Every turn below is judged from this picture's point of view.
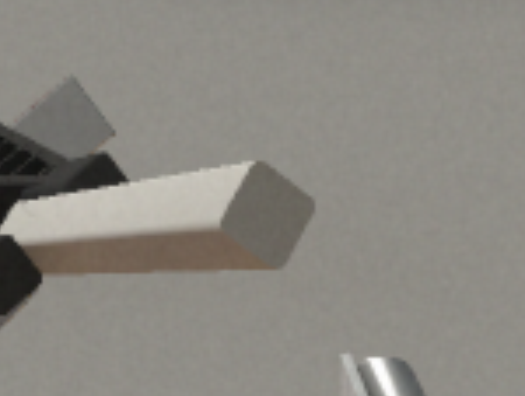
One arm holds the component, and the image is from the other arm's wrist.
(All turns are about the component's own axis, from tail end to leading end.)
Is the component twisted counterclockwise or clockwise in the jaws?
counterclockwise
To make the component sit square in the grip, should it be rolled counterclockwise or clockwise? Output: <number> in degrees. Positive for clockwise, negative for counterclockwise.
+18
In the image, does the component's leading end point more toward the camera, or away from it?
toward
